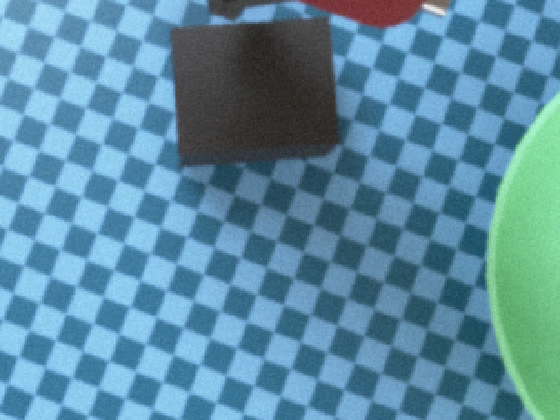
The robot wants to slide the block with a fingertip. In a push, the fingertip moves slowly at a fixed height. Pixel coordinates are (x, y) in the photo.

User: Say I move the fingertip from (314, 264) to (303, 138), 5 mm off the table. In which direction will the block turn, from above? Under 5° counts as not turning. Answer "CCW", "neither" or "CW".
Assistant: CCW
